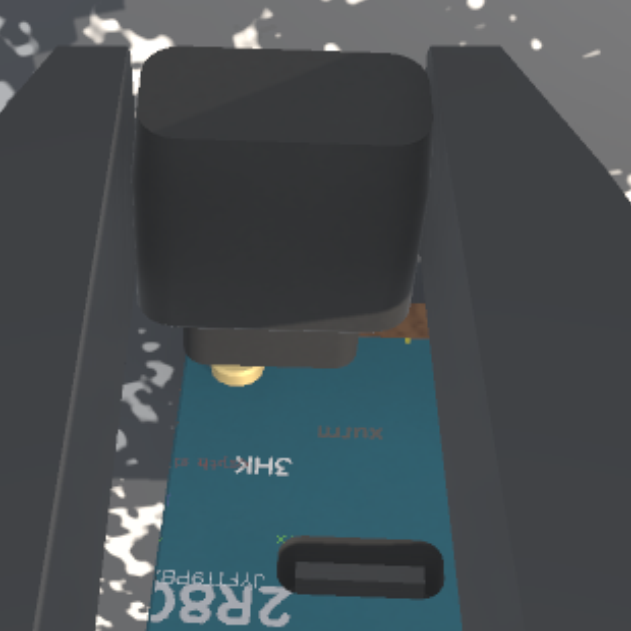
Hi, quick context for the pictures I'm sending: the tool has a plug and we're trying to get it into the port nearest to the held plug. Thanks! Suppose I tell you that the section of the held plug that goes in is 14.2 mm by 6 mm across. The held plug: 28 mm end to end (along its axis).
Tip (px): (270,339)
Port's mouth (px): (360,566)
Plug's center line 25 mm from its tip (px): (283,120)
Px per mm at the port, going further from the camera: 9.2
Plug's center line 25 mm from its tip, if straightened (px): (269,83)
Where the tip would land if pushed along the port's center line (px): (270,512)

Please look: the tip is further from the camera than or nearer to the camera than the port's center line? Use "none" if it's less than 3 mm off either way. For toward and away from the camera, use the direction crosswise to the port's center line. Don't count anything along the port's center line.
Further

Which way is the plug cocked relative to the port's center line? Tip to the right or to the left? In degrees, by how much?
Left, 3°

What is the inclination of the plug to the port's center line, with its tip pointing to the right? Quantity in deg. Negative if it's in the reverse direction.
-3

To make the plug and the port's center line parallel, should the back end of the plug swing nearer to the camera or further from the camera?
Further

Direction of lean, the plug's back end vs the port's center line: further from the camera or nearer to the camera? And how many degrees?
Nearer, 10°

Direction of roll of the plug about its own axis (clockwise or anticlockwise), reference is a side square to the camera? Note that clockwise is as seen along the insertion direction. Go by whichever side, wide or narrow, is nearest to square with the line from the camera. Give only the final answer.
Anticlockwise

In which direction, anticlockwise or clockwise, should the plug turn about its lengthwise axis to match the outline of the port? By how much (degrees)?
Clockwise, 3°

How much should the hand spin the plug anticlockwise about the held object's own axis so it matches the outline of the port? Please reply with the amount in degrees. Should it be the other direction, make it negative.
-3
